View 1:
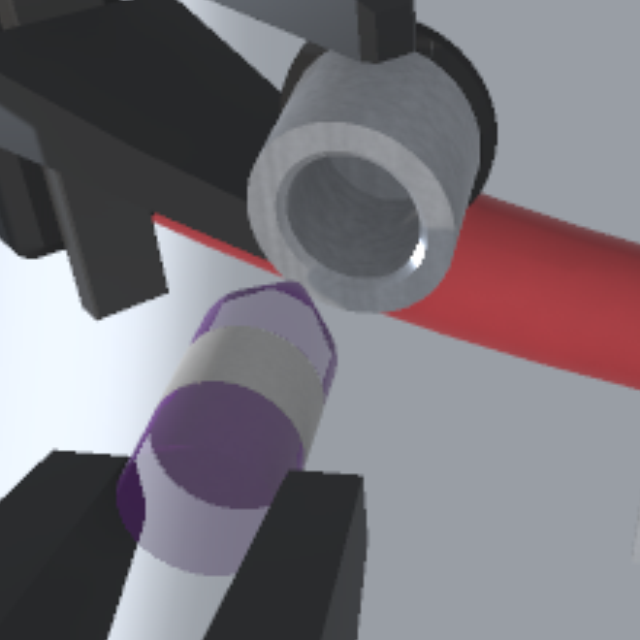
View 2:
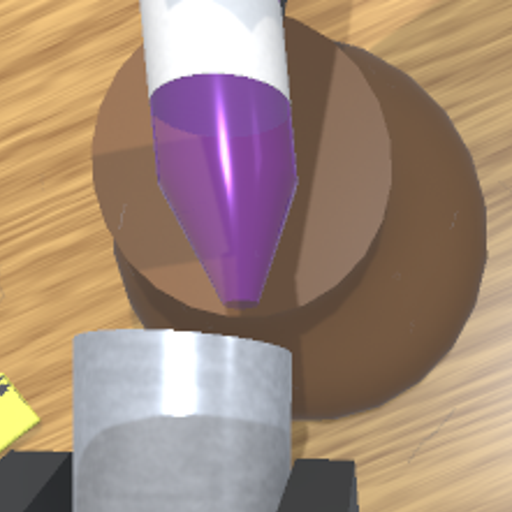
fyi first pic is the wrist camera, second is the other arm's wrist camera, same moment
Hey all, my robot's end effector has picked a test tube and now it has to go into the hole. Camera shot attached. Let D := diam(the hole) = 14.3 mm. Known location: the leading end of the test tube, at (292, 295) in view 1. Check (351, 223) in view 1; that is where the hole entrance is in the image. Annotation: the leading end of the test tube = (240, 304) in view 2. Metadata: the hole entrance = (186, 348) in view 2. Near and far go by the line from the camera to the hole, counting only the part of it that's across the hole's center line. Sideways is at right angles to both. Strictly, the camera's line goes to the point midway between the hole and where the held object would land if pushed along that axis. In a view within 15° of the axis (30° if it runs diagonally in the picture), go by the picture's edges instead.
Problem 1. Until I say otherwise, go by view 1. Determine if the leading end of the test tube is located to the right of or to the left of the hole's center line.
Left
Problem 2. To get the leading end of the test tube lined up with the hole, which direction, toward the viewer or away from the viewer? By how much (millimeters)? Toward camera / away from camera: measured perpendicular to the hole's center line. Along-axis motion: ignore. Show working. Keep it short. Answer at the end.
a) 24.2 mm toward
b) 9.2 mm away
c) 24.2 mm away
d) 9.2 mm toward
View 1: tip at (292, 295), hole at (351, 223)
View 2: tip at (240, 304), hole at (186, 348)
Let g be the gap along the axis, d the offset away from view 1's camera, and s the offset to the right in view 1
s ≈ -2.7 mm
In view 1 it looks 9.6 mm out along the axis: 0.55 g + 0.83 d + 0.01 s = 9.6
In view 2 it looks 4.7 mm out along the axis: 0.99 g + 0.09 d - 0.11 s = 4.7
Solving: g = 3.6 mm, d = 9.2 mm
Answer: d
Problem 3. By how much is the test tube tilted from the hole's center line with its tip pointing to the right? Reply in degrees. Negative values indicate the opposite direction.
0
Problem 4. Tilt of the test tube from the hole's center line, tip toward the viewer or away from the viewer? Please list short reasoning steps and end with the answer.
Tip at (292, 295)
30 mm back along its center line: (227, 447)
If it were straight, that would be at (214, 477)
The difference has a component of 31.1 px toward the viewer
At about 7.69 px/mm, that's 31.1 / 7.69 = 4.0 mm
Its rear end leans asin(4.0 / 30) = 8° that way, so its tip points away from the viewer
Answer: Away
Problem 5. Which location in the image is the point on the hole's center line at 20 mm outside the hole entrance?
(307, 333)
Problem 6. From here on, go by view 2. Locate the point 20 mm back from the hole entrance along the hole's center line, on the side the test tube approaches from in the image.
(188, 158)
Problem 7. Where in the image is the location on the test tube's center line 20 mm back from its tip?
(221, 107)
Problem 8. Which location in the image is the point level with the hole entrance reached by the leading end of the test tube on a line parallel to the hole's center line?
(240, 340)
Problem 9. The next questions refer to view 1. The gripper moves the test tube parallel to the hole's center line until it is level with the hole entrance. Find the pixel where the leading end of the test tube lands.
(300, 276)
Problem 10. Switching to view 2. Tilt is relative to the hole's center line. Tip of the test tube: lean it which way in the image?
Left
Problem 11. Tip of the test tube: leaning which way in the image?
Right
